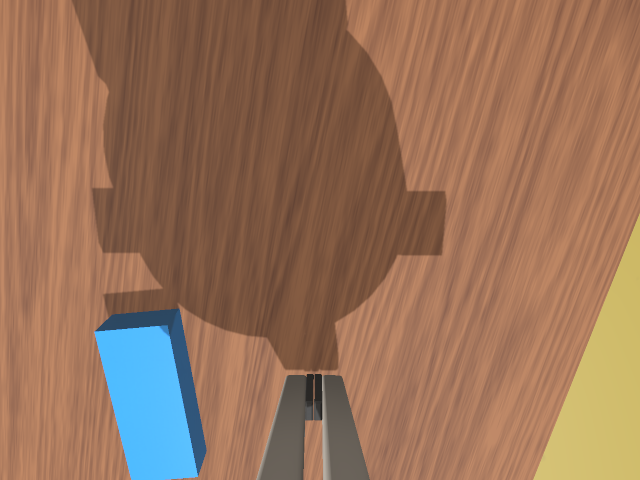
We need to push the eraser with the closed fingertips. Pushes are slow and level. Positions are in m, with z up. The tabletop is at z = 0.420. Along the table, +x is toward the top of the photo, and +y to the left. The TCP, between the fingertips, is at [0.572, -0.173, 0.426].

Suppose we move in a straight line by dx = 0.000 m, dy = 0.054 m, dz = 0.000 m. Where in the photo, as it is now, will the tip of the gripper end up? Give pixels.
[138, 384]

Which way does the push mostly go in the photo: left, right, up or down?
left

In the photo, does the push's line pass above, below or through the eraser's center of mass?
Above it

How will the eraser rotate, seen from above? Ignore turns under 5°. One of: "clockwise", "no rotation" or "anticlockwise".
anticlockwise

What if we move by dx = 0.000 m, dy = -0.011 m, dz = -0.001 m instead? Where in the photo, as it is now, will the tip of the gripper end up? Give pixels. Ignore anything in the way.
[350, 380]
